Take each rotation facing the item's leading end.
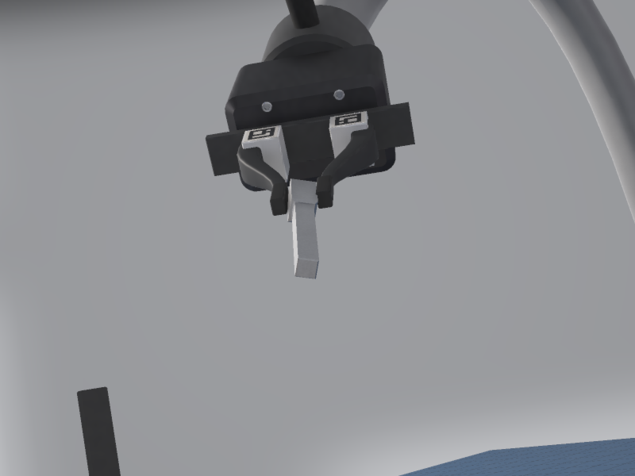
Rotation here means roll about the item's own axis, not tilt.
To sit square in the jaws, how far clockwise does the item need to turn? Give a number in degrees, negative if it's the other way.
-20
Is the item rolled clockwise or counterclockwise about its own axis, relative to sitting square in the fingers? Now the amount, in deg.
clockwise, 20°
